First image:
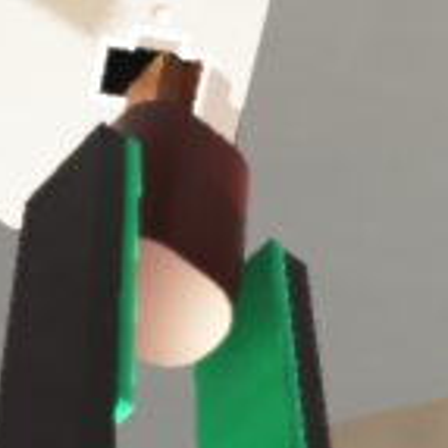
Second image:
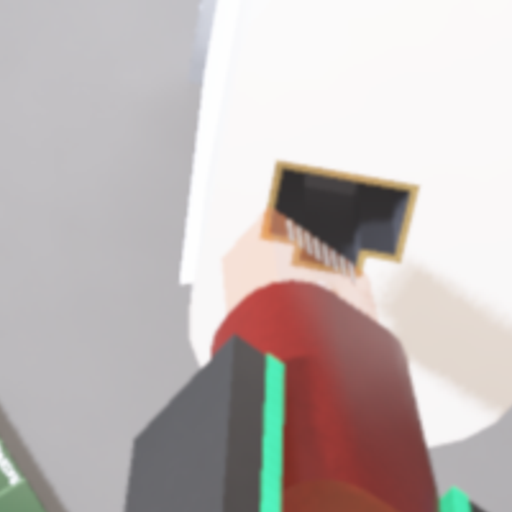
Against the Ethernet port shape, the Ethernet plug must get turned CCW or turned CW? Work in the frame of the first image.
CCW
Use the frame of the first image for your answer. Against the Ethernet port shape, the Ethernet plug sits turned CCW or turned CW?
CW
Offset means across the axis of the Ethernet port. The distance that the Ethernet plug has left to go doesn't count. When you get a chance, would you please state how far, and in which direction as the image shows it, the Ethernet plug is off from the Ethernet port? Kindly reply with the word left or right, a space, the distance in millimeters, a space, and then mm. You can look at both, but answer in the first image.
right 4.0 mm
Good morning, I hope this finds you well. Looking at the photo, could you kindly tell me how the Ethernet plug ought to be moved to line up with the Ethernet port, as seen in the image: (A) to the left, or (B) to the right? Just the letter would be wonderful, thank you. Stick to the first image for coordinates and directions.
A
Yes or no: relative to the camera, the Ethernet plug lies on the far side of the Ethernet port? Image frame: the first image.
No
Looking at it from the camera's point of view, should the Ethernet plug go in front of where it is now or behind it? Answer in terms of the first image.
behind
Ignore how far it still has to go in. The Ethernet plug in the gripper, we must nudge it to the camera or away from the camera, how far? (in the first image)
Away from the camera, 1.2 mm.
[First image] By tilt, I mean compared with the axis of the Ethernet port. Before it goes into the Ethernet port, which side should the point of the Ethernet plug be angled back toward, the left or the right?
It should be angled back toward the left.
